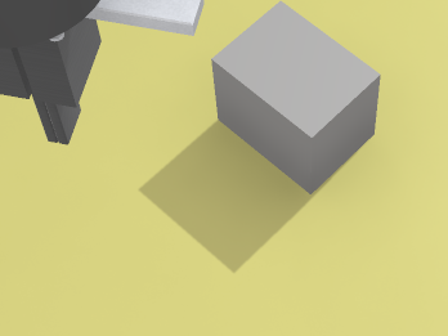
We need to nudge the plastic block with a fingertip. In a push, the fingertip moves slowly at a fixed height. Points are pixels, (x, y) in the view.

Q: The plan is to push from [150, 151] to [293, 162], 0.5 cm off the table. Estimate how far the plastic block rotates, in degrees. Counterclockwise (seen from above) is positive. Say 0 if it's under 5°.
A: 27
